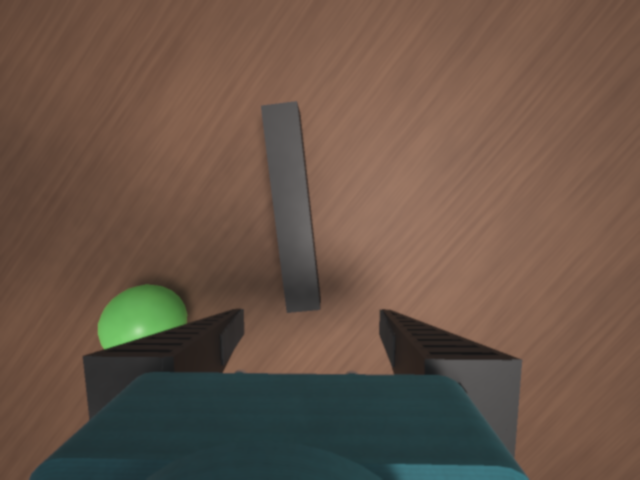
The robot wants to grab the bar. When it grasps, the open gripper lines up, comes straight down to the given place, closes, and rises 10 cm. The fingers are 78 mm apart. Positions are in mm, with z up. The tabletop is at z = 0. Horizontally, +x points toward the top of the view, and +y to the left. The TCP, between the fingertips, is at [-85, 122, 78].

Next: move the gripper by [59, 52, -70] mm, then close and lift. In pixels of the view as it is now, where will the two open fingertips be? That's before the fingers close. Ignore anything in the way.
[202, 215] and [299, 215]

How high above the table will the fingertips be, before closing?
7 mm

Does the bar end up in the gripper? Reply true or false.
false

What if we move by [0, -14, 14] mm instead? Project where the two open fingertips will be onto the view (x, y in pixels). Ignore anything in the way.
[263, 332] and [410, 333]

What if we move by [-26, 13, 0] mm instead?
[223, 363] and [355, 364]
